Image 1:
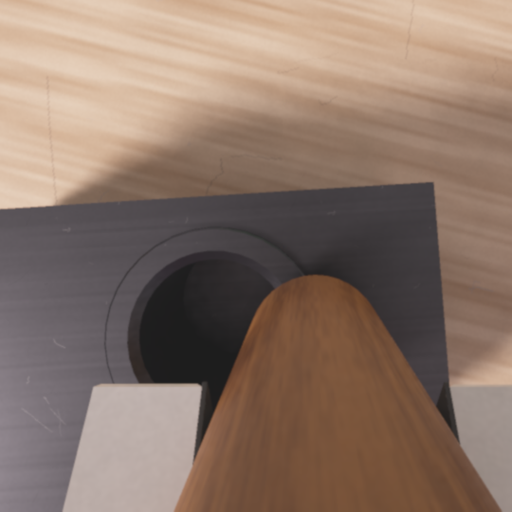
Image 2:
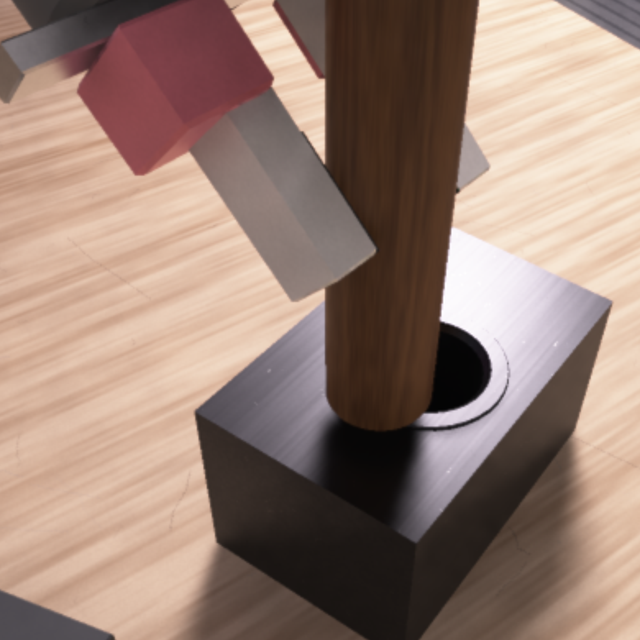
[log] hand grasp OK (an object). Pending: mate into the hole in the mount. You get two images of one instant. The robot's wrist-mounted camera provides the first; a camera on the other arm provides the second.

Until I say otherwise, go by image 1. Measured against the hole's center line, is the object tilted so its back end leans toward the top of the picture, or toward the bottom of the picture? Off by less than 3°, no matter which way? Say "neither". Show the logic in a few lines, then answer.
Leading end at (315, 342)
50 mm back along its center line: (323, 434)
If it were straight, that would be at (328, 434)
The difference has a component of 0.5 px toward the bottom of the picture
At about 8.41 px/mm, that's 0.5 / 8.41 = 0.1 mm
Its back end leans asin(0.1 / 50) = 0° that way
Answer: neither
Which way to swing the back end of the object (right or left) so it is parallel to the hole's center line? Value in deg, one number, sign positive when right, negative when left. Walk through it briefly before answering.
Leading end at (315, 342)
50 mm back along its center line: (323, 434)
If it were straight, that would be at (328, 434)
The difference has a component of 4.3 px left
At about 8.14 px/mm, that's 4.3 / 8.14 = 0.5 mm
Its back end leans asin(0.5 / 50) = 1° that way, so its leading end points right
Answer: 1
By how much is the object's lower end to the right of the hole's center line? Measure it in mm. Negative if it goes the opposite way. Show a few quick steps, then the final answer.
Leading end at (315, 342), hole at (213, 337)
Gap along the axis ≈ 6.7 mm
Pushed straight in, it lands at (314, 335)
Its miss has a component of 101.1 px right
Scale that way ≈ 4.74 px/mm
Offset = 101.1 / 4.74 = 21.3 mm
Answer: 21.3
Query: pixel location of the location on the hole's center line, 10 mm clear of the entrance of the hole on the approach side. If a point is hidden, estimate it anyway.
(207, 348)
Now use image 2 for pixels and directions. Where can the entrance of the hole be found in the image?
(425, 363)
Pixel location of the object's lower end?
(378, 390)
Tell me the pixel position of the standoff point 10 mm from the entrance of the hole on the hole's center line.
(428, 337)
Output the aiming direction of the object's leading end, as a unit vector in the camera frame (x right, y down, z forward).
[-0.09, 0.67, 0.73]
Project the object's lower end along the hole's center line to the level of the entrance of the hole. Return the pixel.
(377, 408)
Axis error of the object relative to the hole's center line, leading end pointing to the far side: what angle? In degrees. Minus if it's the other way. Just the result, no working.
-1
